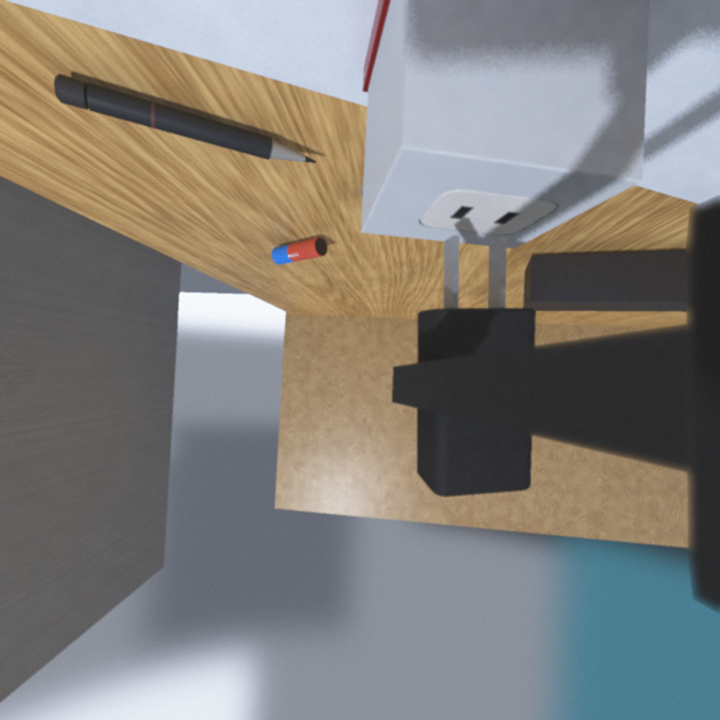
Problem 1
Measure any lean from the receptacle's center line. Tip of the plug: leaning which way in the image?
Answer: Left

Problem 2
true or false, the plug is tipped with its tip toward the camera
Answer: true

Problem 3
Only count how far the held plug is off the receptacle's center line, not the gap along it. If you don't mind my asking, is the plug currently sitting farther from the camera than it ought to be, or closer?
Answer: closer

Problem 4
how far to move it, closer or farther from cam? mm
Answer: farther, 3 mm

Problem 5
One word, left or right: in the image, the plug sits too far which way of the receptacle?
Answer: left

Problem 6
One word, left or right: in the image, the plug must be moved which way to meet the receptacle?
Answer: right
